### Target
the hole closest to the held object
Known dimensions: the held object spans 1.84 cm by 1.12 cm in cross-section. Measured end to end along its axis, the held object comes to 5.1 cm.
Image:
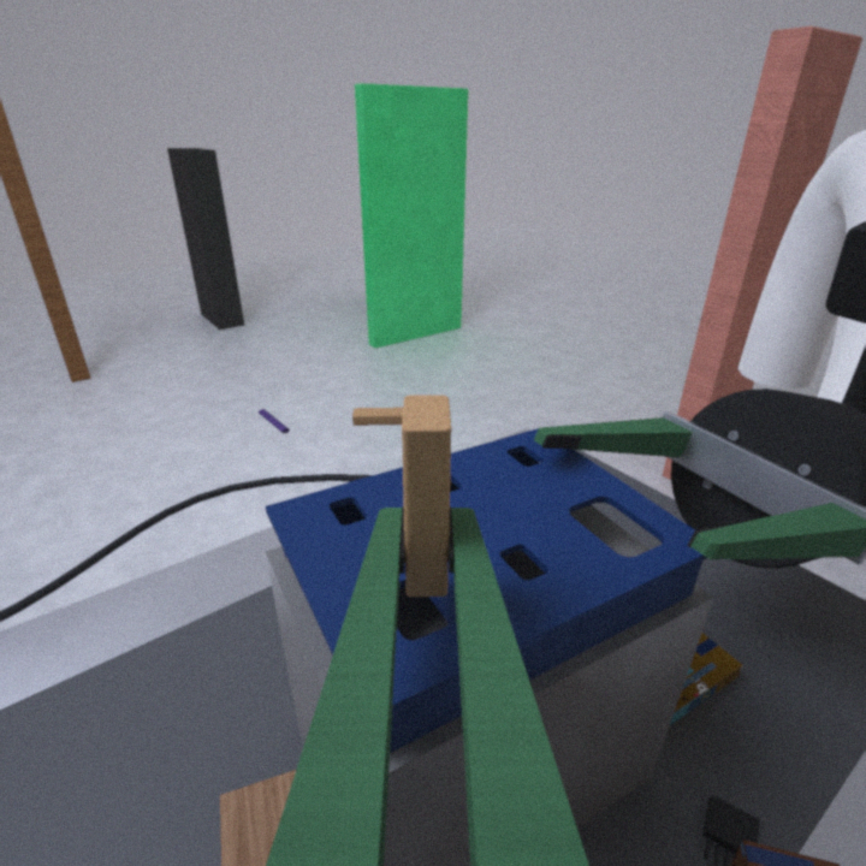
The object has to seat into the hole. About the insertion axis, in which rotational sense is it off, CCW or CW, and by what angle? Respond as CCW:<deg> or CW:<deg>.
CW:28
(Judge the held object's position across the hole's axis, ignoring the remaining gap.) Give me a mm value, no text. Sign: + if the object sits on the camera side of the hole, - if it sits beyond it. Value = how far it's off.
-1.2
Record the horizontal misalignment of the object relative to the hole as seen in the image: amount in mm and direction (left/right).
4.1 mm right
